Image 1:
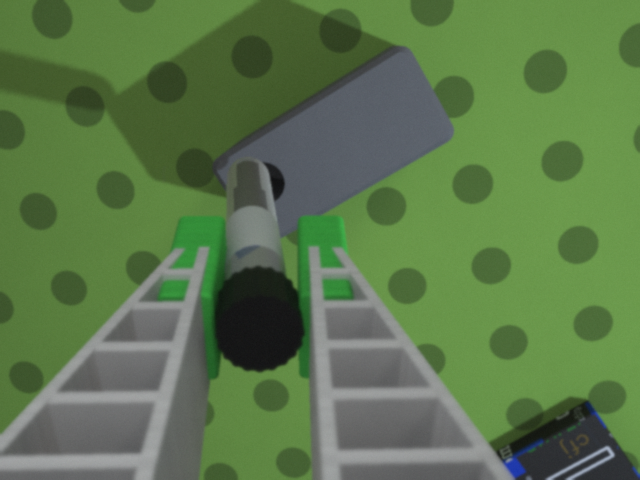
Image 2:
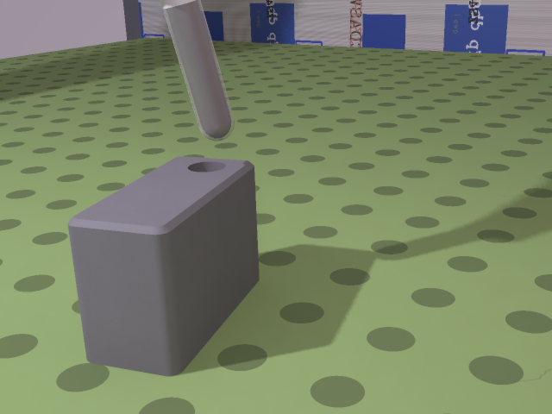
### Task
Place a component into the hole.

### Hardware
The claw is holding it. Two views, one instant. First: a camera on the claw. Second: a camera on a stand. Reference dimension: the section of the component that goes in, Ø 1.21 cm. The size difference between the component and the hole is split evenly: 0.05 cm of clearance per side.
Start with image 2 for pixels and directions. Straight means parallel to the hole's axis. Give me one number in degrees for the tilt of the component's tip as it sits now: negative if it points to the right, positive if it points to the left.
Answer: -13°
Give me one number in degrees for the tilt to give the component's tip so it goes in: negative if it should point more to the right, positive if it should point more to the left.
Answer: +13°
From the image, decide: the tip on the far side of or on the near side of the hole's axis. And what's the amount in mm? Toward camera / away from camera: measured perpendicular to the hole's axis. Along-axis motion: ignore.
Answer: Near side, 3 mm
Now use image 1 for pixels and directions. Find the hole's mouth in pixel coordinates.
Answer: (263, 183)
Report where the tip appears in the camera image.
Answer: (247, 172)
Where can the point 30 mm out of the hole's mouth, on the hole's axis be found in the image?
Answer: (247, 205)
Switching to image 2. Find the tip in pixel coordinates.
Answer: (221, 139)
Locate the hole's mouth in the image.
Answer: (206, 166)
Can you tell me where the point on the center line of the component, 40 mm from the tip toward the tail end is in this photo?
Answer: (186, 21)
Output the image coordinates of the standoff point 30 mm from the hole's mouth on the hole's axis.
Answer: (200, 79)
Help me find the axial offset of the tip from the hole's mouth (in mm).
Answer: 10 mm
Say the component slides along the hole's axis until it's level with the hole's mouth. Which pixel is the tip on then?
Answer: (223, 167)
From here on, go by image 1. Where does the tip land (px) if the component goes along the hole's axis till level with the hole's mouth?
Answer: (253, 166)
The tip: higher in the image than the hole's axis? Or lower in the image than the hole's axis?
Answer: Higher
